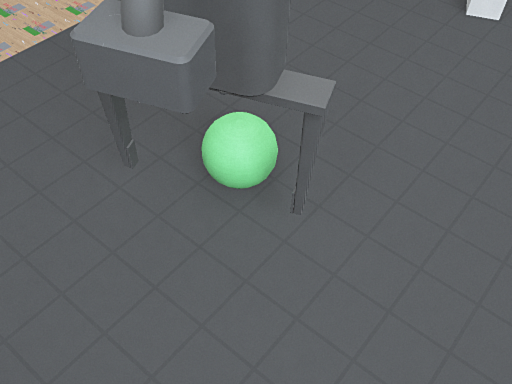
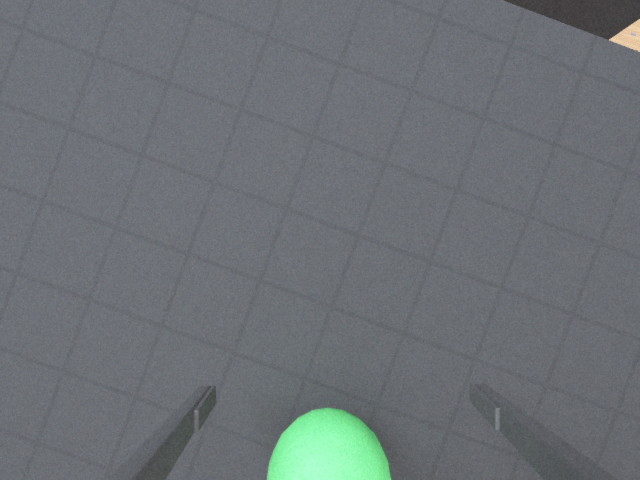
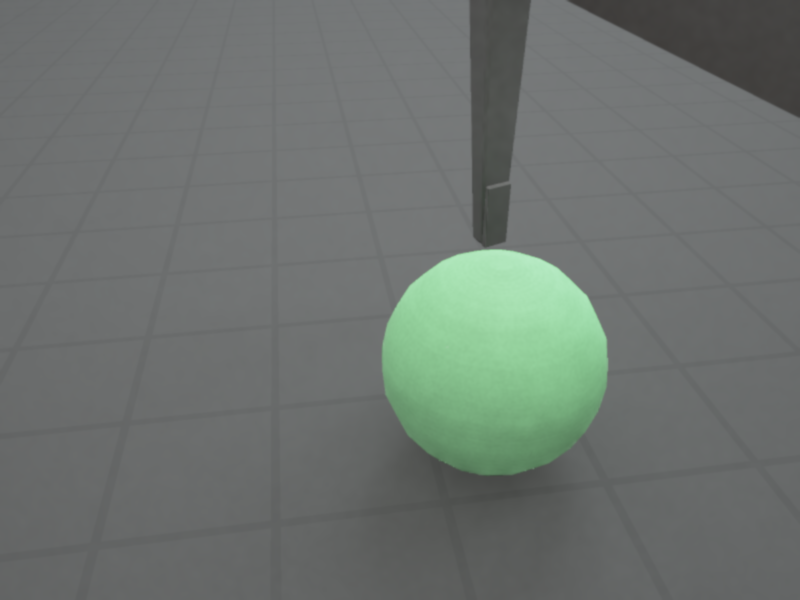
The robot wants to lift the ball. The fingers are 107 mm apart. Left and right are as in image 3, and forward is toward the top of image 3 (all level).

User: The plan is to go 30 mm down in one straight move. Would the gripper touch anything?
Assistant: Yes.
